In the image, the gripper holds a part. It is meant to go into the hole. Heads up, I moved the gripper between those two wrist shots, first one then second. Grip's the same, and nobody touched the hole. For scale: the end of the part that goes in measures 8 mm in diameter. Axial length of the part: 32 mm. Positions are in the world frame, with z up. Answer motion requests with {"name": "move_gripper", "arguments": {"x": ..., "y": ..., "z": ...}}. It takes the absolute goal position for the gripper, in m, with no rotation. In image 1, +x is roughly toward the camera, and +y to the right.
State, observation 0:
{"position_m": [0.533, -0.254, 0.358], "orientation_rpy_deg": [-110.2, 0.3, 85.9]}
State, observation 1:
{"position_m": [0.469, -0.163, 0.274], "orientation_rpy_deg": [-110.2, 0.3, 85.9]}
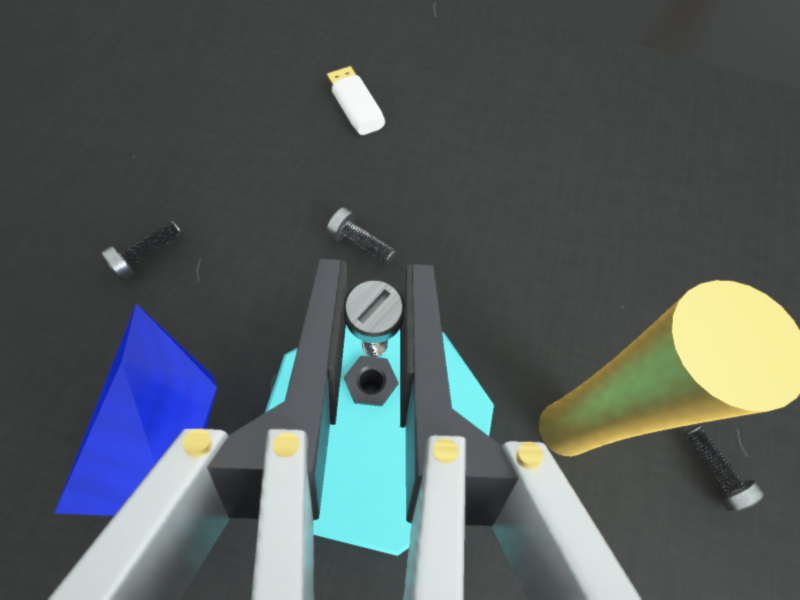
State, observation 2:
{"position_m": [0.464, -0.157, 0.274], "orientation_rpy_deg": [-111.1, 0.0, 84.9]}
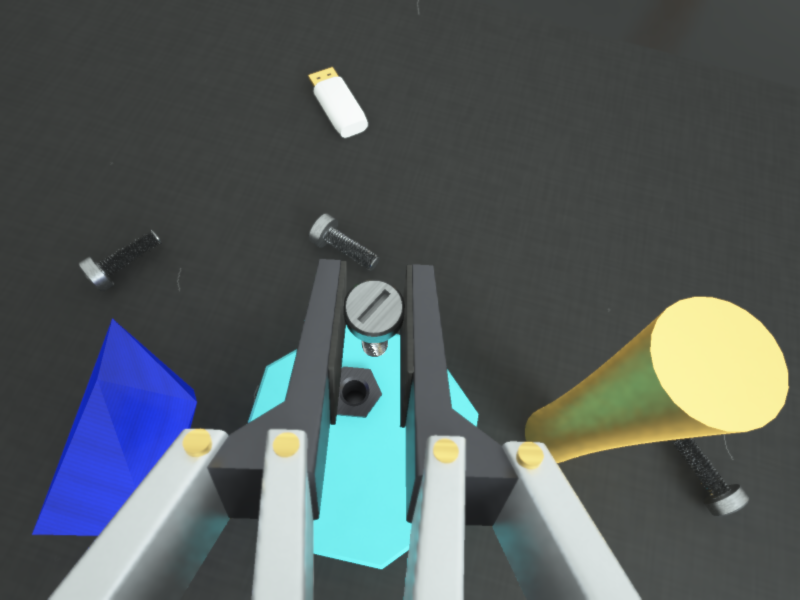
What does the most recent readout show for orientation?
[-111.1, 0.0, 84.9]
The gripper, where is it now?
[0.464, -0.157, 0.274]
